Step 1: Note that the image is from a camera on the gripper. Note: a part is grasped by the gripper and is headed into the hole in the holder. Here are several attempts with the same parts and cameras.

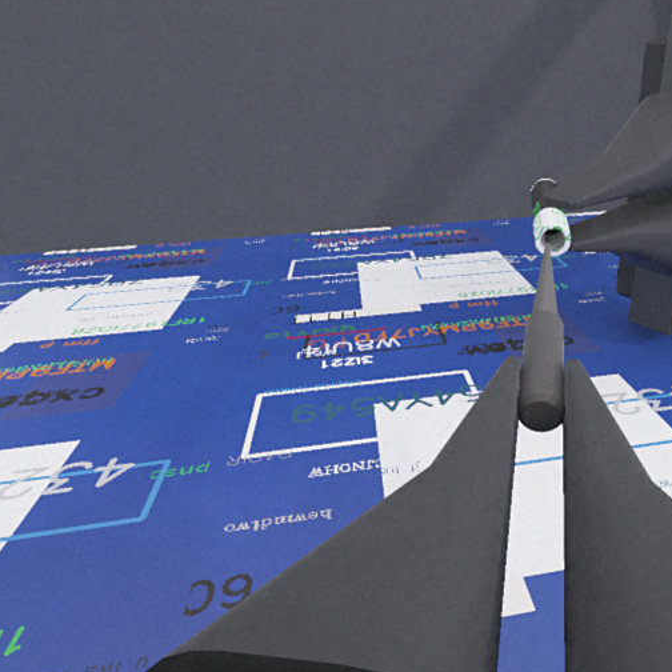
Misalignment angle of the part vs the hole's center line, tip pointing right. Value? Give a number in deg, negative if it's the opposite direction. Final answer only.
+3

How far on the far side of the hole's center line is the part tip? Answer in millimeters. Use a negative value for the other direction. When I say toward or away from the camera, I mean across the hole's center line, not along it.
-0.6

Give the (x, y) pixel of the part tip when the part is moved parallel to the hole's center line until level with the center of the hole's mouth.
(546, 239)

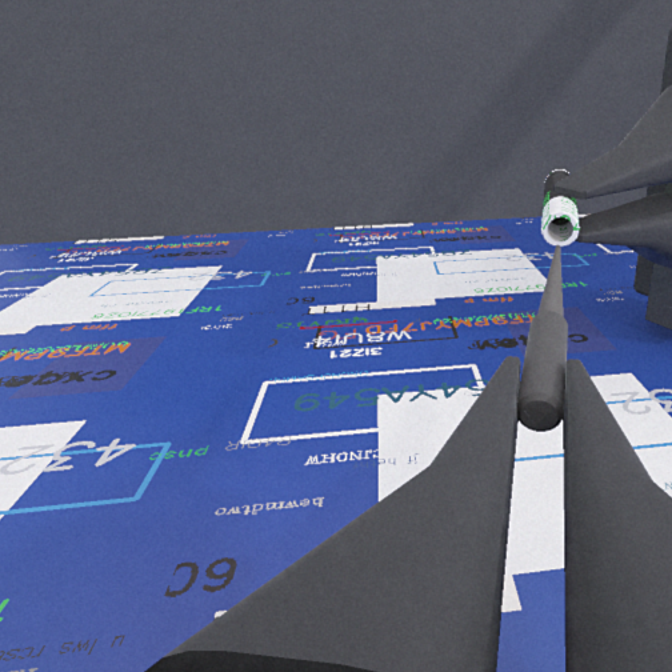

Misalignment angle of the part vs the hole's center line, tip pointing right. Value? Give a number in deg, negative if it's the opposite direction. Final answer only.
+2

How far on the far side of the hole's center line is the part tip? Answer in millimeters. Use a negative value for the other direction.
+5.3

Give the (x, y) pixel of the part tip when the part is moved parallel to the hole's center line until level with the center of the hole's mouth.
(558, 245)

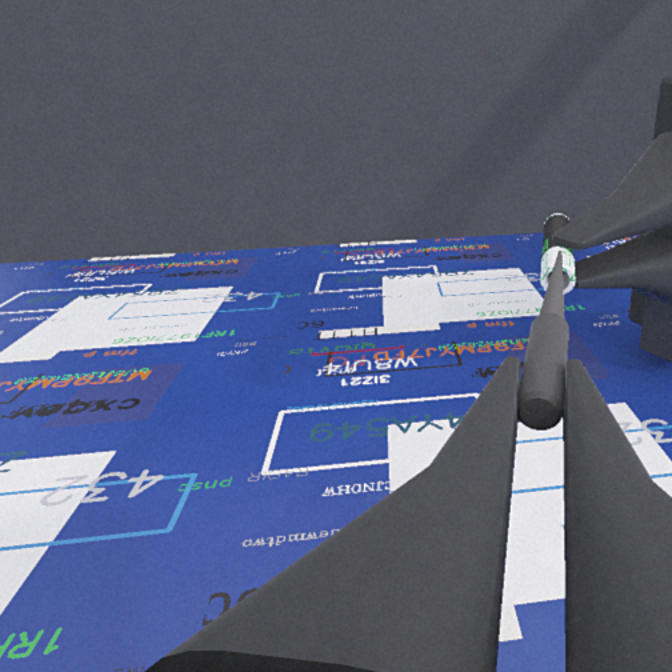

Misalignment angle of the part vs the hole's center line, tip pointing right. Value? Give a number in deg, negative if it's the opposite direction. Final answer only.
+3

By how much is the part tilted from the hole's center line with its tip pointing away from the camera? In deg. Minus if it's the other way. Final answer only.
+2

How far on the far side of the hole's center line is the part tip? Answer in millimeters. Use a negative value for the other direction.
-13.0

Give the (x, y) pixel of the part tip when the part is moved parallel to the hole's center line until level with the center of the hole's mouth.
(559, 243)

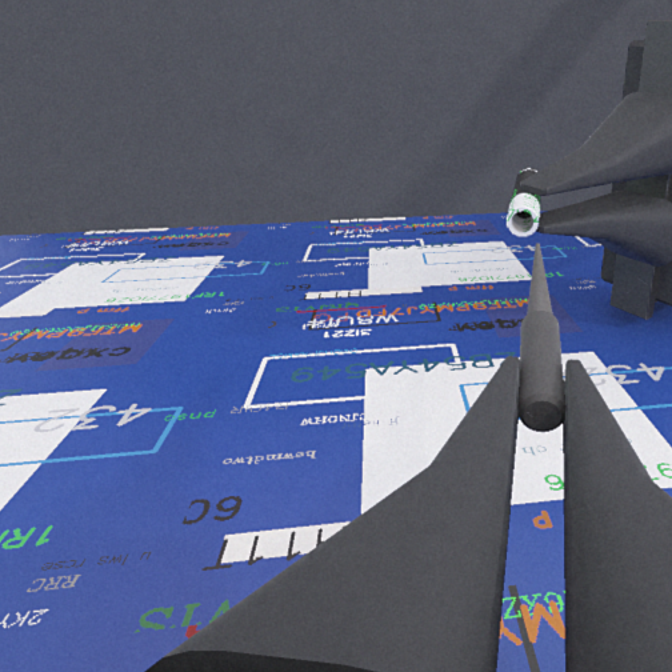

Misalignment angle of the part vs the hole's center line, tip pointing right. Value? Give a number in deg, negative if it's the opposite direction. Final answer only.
-2

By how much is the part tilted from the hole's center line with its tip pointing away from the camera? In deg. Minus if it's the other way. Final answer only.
0

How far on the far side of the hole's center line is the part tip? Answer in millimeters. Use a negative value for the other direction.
-2.1

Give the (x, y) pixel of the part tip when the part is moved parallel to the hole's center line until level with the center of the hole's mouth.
(539, 218)
